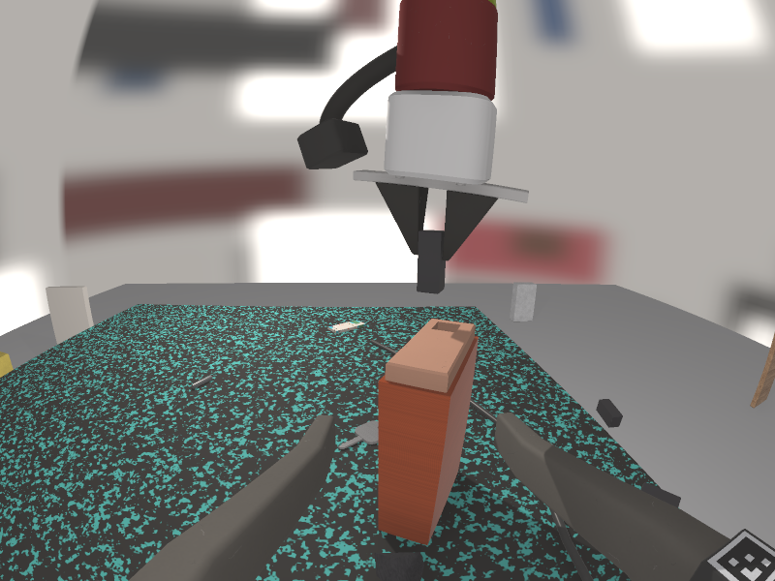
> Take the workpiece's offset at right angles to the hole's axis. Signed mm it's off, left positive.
11.2 mm
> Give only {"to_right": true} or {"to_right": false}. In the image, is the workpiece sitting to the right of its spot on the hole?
{"to_right": false}
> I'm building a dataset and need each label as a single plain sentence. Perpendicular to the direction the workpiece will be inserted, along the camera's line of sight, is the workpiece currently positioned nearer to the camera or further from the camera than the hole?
It is positioned further from the camera.
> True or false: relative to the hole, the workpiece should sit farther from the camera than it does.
False
